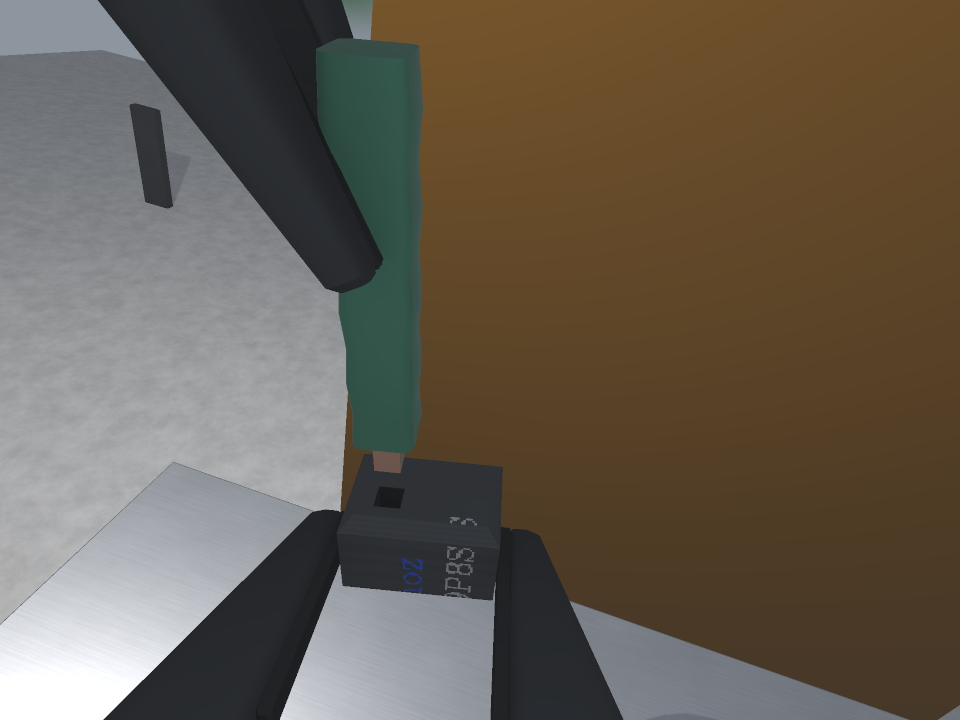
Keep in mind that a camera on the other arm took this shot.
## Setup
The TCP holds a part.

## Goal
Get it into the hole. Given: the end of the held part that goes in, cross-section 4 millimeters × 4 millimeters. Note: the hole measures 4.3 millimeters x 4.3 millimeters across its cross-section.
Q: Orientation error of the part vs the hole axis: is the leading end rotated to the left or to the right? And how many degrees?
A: Right, 1°
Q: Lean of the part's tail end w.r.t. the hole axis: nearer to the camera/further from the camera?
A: Nearer
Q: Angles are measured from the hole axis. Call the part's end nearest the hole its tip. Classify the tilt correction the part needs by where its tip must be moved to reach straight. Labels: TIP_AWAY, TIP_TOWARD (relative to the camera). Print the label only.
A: TIP_TOWARD
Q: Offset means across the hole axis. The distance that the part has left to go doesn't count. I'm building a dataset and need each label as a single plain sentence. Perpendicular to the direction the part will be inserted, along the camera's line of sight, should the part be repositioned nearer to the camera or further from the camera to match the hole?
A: It should be repositioned further from the camera.
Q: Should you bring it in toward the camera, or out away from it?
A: Out away from it
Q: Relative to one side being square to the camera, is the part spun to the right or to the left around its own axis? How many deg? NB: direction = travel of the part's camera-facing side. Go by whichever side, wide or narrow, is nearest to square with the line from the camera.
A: Left, 13°
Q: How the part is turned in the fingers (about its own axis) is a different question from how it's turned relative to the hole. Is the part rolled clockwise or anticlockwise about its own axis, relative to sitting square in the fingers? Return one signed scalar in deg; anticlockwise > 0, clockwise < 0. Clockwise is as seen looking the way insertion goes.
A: 0
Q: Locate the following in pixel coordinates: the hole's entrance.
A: (389, 497)
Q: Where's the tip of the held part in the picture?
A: (390, 462)
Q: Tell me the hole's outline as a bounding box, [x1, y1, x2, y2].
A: [373, 486, 404, 508]
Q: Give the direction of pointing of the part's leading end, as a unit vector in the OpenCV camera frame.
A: [-0.07, 0.79, 0.61]
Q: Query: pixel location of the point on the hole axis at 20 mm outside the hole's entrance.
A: (386, 401)
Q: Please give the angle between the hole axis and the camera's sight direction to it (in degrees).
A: 42°
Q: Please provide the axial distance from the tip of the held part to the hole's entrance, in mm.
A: 9 mm
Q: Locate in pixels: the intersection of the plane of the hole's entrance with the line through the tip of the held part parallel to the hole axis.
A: (391, 504)
